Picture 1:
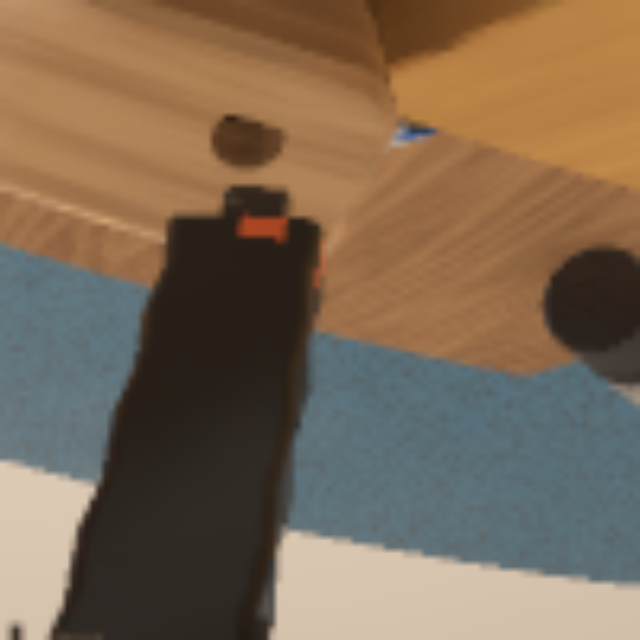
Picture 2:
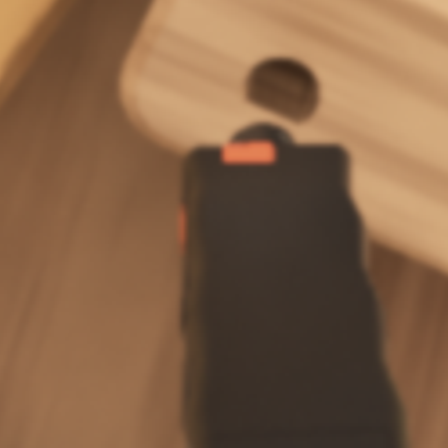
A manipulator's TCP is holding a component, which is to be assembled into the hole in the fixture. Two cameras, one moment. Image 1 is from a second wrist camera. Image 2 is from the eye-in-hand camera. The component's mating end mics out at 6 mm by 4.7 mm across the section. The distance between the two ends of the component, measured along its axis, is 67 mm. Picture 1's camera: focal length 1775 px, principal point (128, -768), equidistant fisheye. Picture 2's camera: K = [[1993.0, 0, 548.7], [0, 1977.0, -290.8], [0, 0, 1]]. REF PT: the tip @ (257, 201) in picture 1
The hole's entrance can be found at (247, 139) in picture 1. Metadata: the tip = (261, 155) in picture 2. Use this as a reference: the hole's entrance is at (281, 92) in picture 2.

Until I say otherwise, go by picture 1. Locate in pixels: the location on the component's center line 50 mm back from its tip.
(170, 601)
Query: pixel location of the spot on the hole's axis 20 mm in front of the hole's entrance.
(262, 251)
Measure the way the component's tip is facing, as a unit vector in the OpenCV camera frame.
[0.17, -0.04, 0.98]
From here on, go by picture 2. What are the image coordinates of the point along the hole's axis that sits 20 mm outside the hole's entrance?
(249, 194)
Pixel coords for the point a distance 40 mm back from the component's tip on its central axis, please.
(288, 408)
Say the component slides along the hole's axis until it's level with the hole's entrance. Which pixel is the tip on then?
(279, 96)
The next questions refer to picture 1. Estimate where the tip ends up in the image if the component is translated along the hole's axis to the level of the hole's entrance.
(249, 136)
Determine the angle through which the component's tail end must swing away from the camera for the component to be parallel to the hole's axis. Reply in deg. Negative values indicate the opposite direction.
-1
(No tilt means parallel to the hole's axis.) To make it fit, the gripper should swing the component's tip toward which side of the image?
Left
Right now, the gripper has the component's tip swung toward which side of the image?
Right
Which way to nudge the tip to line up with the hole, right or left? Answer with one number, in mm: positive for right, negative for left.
0
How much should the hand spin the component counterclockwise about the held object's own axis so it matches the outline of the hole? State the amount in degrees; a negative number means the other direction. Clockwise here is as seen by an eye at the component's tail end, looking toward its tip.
-23
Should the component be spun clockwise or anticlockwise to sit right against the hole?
clockwise
